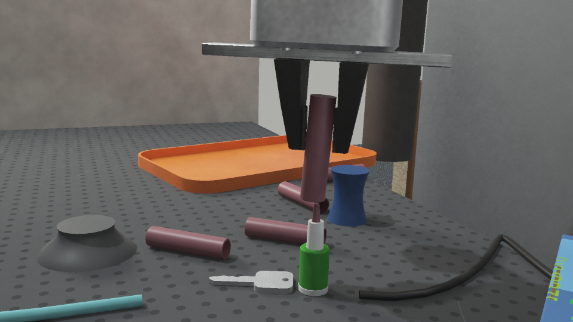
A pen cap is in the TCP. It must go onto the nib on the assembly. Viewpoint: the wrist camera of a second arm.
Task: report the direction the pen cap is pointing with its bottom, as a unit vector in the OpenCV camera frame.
[-0.09, 0.97, 0.24]

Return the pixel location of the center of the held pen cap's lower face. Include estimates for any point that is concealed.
[312, 198]

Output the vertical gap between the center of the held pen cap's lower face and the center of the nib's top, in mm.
3.3 mm

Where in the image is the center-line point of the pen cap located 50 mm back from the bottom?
[322, 108]

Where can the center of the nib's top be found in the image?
[316, 203]

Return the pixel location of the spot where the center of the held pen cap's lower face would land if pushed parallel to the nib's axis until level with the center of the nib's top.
[312, 204]

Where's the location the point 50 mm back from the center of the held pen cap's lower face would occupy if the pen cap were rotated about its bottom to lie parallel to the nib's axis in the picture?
[316, 107]

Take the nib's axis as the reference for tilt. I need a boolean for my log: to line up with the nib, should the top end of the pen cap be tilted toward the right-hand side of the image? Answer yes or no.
no

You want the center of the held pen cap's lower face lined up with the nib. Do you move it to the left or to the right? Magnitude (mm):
Right, 2.5 mm

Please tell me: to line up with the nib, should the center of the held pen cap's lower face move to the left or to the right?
Right

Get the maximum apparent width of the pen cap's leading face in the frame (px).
25 px

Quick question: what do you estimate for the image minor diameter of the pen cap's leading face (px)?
8 px
